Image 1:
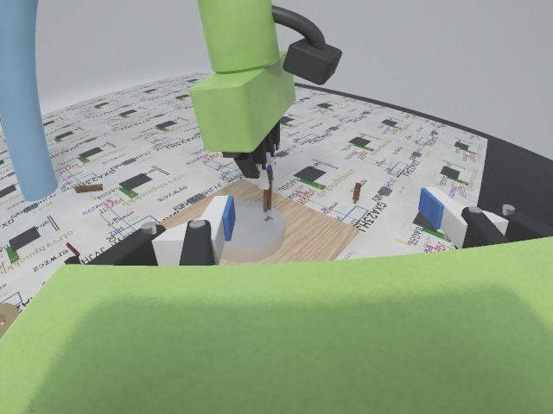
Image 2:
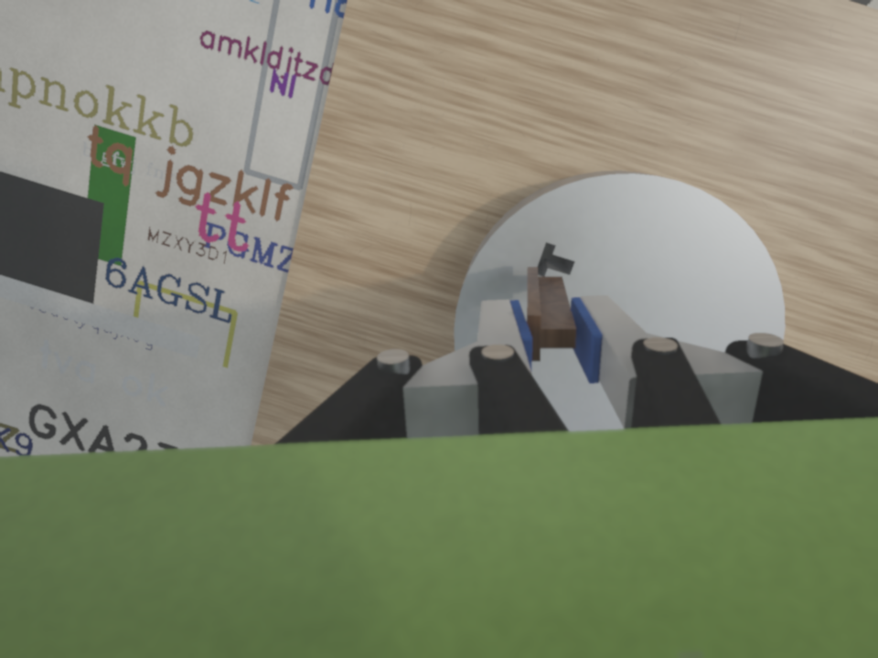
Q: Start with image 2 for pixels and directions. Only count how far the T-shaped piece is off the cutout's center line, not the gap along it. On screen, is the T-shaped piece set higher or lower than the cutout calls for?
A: lower
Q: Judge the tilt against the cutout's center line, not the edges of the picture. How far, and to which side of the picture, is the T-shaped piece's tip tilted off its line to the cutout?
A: 2° to the right
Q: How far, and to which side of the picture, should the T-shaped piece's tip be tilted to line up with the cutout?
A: 2° to the left
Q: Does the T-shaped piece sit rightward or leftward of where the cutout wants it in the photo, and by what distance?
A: Leftward, 3.2 mm
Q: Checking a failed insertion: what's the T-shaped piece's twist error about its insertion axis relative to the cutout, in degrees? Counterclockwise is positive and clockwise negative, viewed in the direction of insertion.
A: 19°
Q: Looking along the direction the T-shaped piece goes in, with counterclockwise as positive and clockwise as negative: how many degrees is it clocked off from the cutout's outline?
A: 19°
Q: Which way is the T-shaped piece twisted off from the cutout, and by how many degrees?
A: Counterclockwise, 19°
